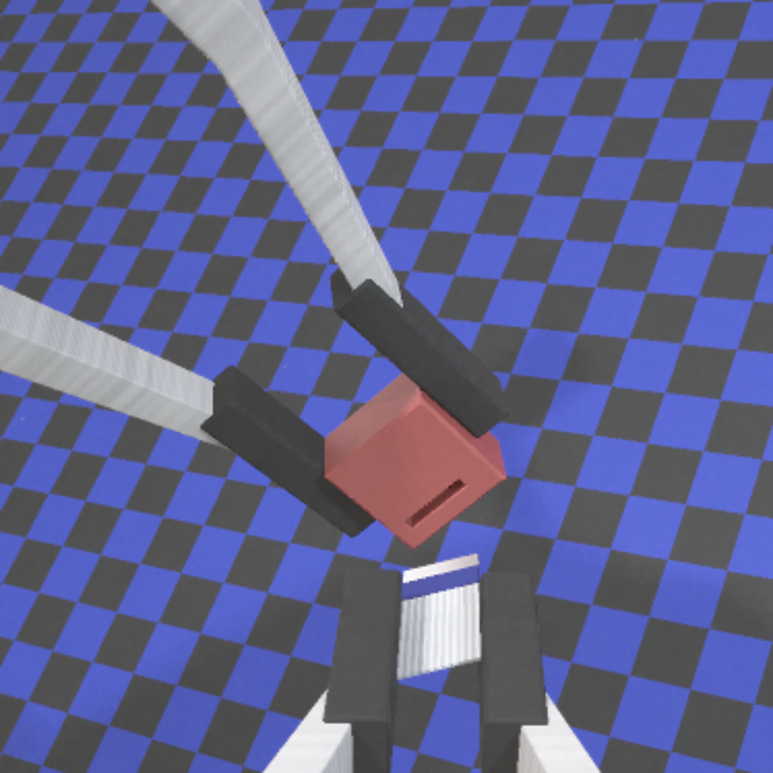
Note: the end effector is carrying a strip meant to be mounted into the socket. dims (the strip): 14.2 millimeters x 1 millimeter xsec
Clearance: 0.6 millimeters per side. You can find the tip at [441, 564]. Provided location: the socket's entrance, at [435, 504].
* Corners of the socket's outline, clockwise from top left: [404, 522], [458, 479], [465, 486], [411, 528]
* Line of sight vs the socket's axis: 34°
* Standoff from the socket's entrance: 0.0305 m
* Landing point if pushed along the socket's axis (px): [430, 476]
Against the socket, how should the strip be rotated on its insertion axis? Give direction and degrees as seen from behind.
Anticlockwise 26°
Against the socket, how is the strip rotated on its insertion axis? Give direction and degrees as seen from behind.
Clockwise 26°
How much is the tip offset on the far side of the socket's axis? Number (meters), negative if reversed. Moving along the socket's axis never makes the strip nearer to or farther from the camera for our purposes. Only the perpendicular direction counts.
-0.0070
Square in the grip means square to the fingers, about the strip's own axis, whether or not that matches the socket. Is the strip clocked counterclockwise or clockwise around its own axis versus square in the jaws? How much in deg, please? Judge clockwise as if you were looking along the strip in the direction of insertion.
18° counterclockwise
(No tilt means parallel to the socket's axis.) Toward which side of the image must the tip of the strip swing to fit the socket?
Left
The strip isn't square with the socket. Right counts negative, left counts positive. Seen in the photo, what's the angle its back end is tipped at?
4°
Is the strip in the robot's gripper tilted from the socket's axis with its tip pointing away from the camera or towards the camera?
Away
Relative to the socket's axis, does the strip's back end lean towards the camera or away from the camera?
Towards
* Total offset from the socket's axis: 0.0070 m
